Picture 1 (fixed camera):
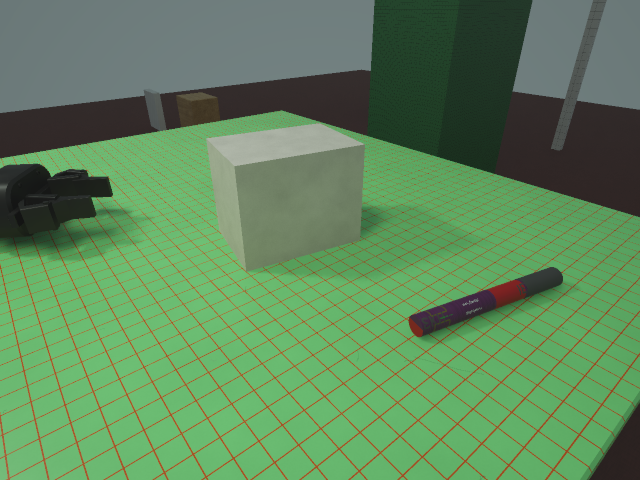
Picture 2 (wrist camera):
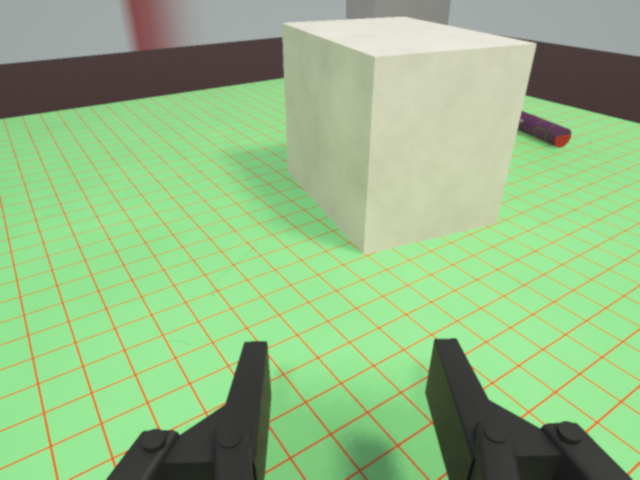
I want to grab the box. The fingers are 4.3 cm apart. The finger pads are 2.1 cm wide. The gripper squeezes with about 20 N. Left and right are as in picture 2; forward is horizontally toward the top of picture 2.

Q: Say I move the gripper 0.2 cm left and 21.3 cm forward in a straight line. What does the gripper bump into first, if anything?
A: The box
